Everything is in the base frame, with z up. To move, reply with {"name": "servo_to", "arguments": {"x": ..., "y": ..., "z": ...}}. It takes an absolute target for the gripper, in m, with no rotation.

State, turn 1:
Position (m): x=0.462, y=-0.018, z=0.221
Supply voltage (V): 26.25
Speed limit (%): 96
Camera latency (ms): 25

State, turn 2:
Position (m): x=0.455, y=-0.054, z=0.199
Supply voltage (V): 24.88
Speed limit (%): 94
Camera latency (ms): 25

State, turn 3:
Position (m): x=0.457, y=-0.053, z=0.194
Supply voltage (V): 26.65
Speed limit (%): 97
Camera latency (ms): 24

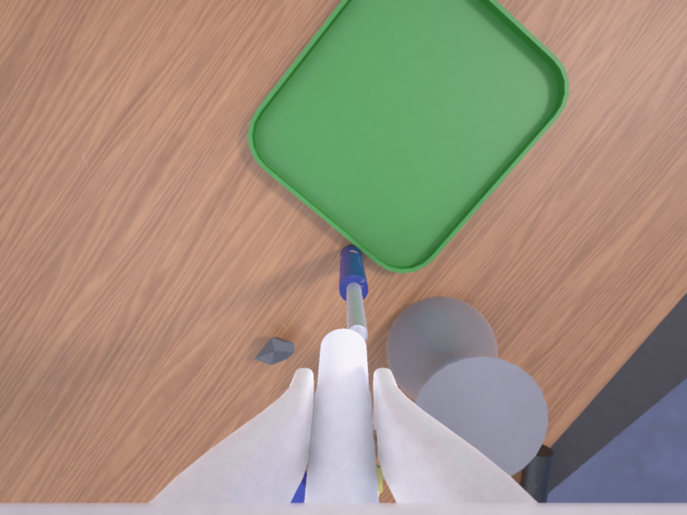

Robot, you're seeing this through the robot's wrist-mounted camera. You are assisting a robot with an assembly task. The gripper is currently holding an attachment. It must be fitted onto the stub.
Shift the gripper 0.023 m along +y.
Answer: {"name": "servo_to", "arguments": {"x": 0.457, "y": -0.030, "z": 0.194}}
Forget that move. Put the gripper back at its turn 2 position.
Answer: {"name": "servo_to", "arguments": {"x": 0.455, "y": -0.054, "z": 0.199}}
